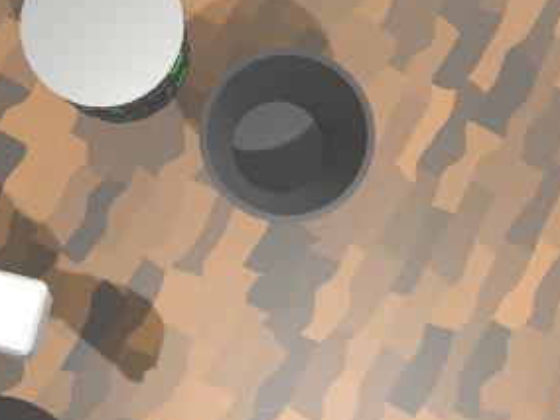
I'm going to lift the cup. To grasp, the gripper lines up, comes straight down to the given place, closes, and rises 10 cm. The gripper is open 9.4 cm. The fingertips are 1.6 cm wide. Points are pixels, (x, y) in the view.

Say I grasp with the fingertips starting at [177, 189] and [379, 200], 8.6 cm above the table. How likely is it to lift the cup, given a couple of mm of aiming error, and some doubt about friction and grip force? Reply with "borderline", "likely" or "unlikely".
borderline
